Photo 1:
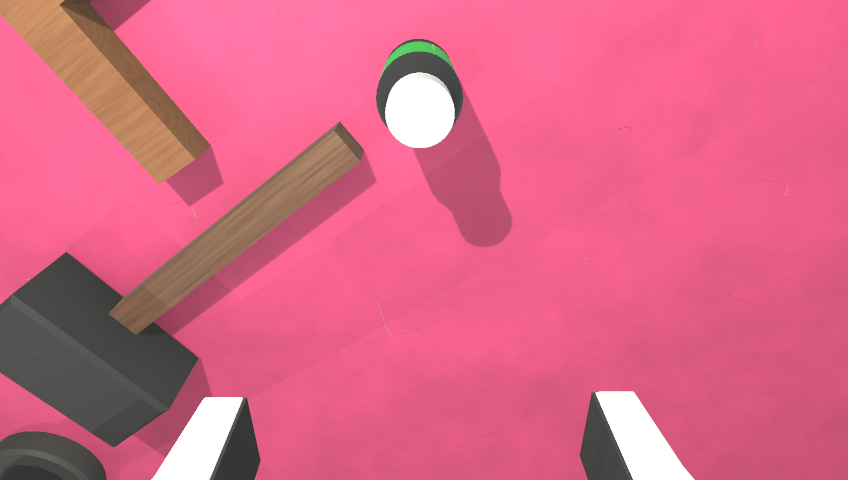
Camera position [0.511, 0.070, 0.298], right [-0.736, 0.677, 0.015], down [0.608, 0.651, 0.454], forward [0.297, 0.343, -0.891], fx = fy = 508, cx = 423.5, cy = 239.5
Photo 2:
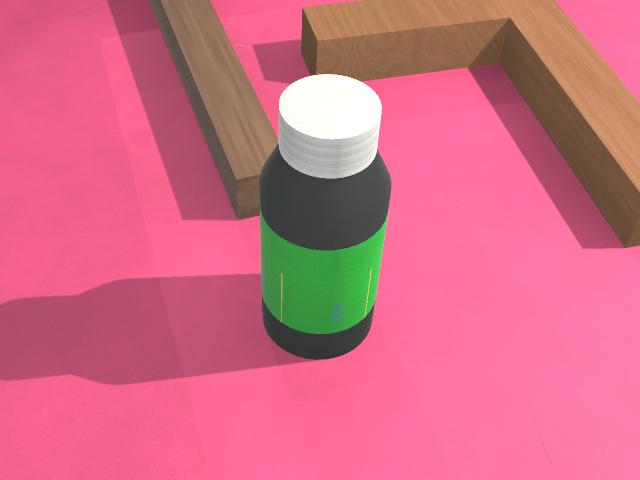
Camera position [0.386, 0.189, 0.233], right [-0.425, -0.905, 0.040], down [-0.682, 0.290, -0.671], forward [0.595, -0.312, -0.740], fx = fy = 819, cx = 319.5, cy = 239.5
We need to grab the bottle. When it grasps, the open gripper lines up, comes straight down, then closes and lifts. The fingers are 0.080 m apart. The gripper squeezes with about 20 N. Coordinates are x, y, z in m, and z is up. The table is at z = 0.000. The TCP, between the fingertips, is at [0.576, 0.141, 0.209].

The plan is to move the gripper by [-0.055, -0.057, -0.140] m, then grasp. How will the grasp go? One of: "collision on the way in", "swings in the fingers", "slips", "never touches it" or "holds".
never touches it

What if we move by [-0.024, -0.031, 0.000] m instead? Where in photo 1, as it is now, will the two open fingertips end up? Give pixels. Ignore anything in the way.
[208, 292] and [596, 287]

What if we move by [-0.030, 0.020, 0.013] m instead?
[397, 457] and [769, 452]

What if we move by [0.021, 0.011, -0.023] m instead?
[261, 422] and [525, 418]
